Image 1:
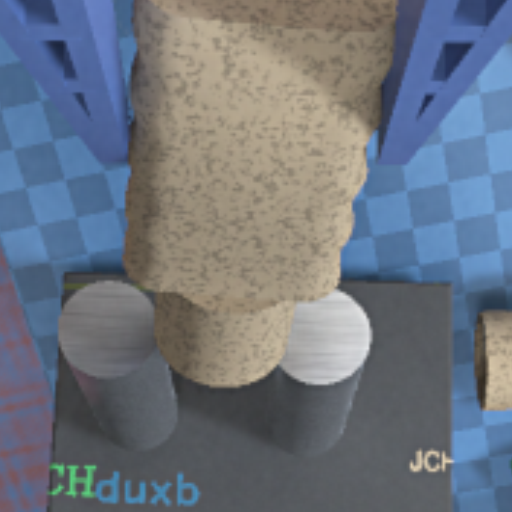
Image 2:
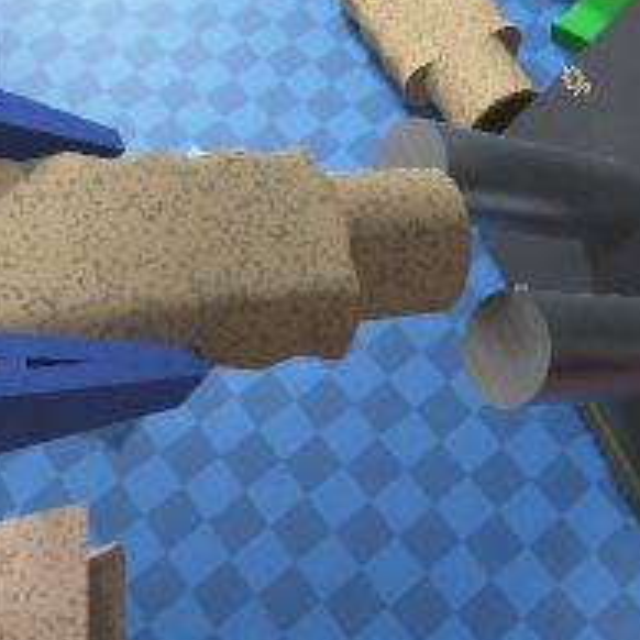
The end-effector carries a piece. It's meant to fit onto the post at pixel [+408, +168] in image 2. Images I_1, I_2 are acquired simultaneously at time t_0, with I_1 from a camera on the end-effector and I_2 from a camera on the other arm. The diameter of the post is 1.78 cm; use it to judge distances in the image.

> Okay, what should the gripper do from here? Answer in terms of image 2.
Tilt the piece's back end 10 degrees up in the image and 18 degrees towards the camera, pivoting on its leading end. Shift the piece 11 mm up in the image and 13 mm away from the camera. Then slide it straight on.
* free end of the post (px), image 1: [319, 335]
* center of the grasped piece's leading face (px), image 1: [220, 332]
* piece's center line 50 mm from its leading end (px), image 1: [252, 121]
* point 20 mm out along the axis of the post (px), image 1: [326, 299]
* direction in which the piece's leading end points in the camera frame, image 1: [-0.08, 0.53, 0.85]
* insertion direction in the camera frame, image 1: [0.03, 0.22, 0.98]
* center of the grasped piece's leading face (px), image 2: [436, 239]
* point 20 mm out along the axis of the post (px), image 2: [322, 153]
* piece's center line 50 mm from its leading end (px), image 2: [120, 264]
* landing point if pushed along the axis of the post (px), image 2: [455, 241]
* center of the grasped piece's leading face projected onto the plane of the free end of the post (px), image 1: [221, 340]
